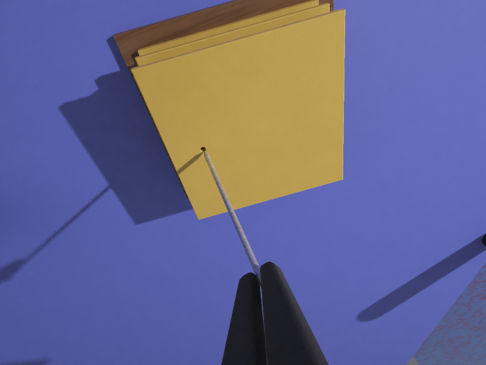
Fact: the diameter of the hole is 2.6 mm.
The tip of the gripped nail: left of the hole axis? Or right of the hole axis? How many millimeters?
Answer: Right, 0.5 mm
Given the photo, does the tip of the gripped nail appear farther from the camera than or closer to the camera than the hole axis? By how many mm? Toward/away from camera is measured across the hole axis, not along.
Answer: Farther, 0.7 mm
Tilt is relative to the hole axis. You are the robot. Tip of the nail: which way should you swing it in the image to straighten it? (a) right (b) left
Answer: a
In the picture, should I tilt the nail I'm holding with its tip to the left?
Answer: No
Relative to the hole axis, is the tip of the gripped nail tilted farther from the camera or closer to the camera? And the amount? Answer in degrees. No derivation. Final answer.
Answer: Closer, 4°
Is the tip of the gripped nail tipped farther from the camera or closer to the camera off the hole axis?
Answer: Closer
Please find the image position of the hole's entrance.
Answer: (203, 149)
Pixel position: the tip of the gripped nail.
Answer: (204, 151)
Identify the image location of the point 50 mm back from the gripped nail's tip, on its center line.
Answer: (239, 229)
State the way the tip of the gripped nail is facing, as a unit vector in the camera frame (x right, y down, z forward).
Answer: [-0.33, -0.63, 0.70]
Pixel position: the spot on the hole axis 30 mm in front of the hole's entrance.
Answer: (208, 190)
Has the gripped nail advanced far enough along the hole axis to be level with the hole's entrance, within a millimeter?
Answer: Yes
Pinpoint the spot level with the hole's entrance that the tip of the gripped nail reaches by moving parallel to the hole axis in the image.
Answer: (204, 150)
